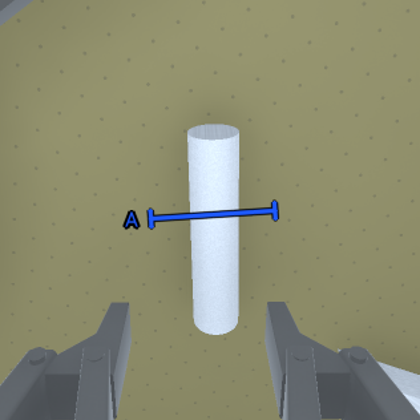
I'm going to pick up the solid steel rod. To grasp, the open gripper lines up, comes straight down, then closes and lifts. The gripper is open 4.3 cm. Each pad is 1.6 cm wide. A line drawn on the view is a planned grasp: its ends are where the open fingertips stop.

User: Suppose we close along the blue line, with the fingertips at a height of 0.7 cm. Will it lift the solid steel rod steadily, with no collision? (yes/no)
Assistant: yes
